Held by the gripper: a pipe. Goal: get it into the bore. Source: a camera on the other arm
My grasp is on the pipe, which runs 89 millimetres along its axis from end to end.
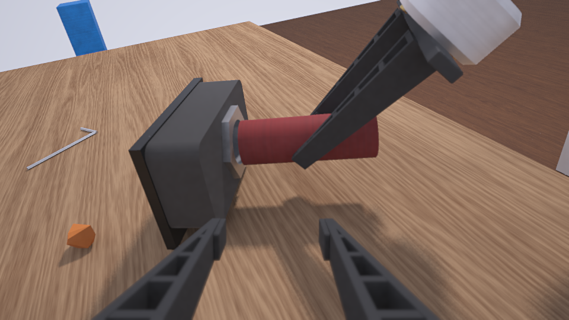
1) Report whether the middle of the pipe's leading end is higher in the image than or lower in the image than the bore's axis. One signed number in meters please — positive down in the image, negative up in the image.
+0.001

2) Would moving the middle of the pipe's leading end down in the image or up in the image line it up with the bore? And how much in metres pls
0.001 m up

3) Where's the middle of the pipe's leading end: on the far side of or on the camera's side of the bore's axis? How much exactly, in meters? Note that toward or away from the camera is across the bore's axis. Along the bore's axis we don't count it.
Unclear from this view: somewhere between 0.006 m to the camera's side and 0.005 m to the far side. A closer look or another angle would help.

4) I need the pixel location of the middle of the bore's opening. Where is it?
(239, 141)

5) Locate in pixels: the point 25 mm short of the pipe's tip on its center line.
(279, 140)

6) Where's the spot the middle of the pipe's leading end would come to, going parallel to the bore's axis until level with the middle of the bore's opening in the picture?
(238, 143)

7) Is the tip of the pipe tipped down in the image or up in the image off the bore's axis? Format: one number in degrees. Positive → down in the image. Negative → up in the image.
+1

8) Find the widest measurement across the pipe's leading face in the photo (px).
45

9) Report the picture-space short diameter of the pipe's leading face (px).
10

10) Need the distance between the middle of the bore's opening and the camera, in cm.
25.9 cm

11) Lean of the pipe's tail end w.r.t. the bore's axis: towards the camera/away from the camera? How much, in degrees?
2° away

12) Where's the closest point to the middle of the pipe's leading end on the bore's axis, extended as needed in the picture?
(244, 141)

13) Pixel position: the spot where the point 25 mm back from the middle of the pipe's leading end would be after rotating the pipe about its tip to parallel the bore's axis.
(278, 141)
